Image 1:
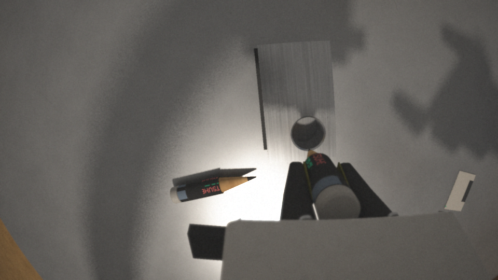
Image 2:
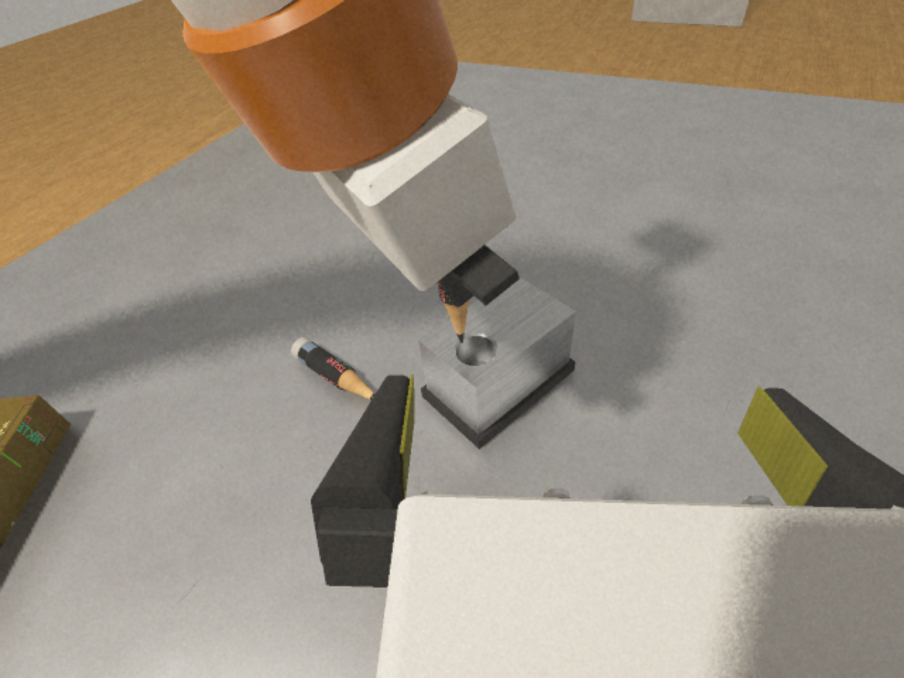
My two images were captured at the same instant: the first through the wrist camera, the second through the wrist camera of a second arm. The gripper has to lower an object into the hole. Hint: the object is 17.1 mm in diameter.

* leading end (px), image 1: (309, 150)
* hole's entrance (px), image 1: (308, 133)
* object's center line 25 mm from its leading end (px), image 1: (315, 161)
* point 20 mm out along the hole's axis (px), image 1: (313, 140)
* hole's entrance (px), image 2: (476, 349)
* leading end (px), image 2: (461, 342)
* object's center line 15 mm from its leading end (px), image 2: (459, 323)
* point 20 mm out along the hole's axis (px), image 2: (474, 325)
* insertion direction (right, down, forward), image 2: [0.08, 0.69, 0.72]
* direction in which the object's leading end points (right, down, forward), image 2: [0.10, 0.71, 0.70]
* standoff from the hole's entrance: 11.4 mm
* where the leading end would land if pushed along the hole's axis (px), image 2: (462, 355)
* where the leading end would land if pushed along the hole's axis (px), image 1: (306, 145)
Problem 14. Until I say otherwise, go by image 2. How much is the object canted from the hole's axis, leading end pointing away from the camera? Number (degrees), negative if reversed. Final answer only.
-2.1
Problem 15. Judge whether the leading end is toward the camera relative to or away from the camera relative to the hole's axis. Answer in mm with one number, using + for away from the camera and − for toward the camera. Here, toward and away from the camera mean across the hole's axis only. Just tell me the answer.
-4.3
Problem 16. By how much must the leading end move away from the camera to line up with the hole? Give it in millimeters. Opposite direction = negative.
+4.3
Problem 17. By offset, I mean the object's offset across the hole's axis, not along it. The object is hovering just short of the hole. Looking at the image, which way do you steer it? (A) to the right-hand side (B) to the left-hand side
A
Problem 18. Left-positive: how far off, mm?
8.0 mm
